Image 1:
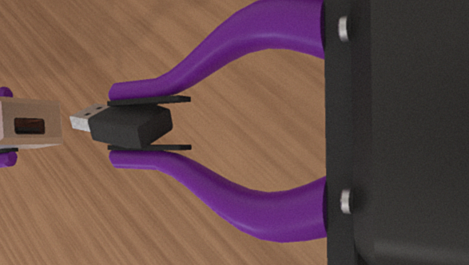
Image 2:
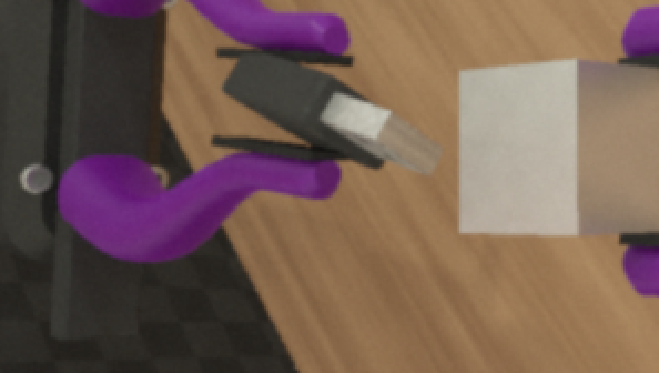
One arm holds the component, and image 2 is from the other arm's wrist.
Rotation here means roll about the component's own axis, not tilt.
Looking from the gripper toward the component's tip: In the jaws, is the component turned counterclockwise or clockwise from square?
counterclockwise
